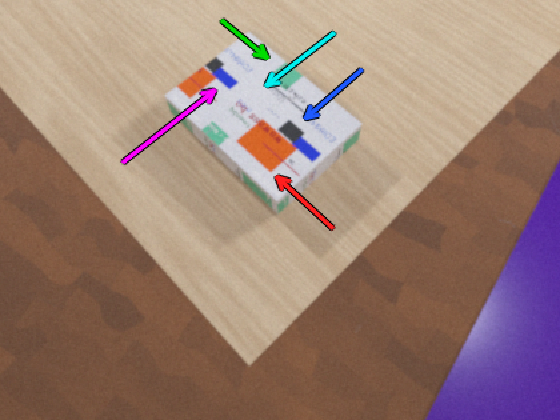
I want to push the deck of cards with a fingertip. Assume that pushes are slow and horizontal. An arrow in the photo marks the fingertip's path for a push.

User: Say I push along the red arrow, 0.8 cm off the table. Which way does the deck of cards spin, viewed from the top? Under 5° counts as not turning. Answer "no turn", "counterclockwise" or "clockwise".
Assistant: clockwise
